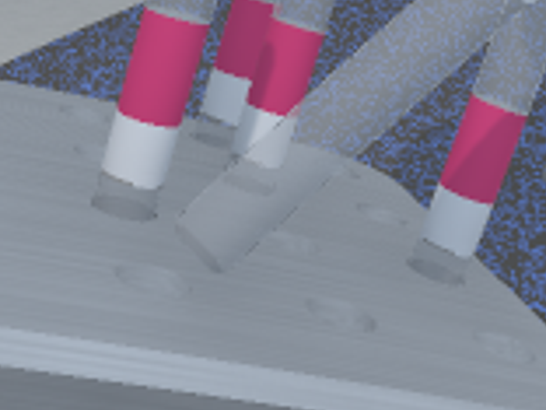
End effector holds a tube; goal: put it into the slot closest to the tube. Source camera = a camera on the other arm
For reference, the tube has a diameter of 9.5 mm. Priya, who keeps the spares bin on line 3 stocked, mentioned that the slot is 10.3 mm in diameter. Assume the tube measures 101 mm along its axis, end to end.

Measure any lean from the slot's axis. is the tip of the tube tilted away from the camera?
no
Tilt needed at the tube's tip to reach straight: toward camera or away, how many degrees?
Away, 4°
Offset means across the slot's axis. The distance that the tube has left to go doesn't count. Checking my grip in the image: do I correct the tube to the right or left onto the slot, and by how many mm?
Left, 4 mm
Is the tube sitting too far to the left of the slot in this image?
No
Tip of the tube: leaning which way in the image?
Left
